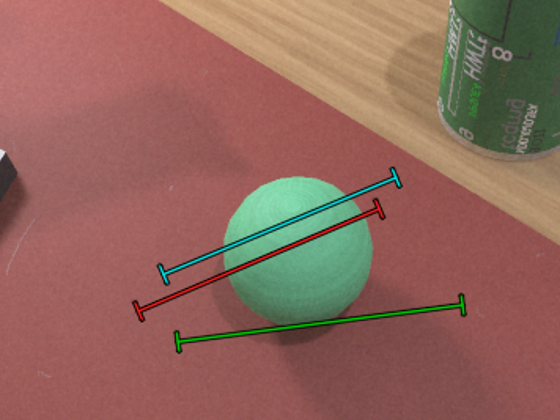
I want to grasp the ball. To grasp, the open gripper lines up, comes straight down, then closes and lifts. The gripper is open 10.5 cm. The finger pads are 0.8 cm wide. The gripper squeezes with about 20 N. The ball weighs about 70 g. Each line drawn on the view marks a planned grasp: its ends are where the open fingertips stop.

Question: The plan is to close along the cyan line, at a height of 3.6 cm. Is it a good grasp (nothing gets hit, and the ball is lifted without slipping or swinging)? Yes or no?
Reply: Yes
